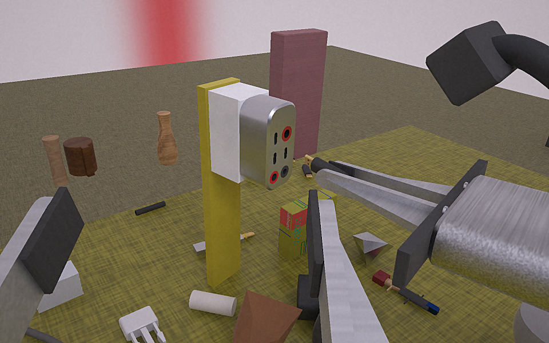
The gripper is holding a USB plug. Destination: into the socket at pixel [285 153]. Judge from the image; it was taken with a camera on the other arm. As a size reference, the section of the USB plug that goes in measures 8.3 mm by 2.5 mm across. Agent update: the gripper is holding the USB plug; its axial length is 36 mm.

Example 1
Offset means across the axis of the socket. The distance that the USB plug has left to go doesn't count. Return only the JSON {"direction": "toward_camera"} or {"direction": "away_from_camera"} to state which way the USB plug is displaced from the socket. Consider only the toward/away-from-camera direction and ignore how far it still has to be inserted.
{"direction": "toward_camera"}
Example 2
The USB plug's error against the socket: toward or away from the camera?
Toward
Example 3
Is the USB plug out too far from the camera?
No
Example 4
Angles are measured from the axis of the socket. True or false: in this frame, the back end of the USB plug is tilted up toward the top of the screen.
False
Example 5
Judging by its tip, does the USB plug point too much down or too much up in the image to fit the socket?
up
